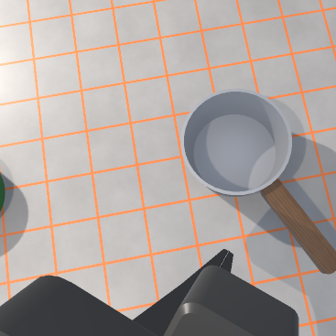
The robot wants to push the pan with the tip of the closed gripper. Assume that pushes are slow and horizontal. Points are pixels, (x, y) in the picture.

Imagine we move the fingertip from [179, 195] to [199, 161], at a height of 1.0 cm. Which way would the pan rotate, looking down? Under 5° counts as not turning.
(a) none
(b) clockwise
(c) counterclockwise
b

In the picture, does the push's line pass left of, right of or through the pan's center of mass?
Left of it

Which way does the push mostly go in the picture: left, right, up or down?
up
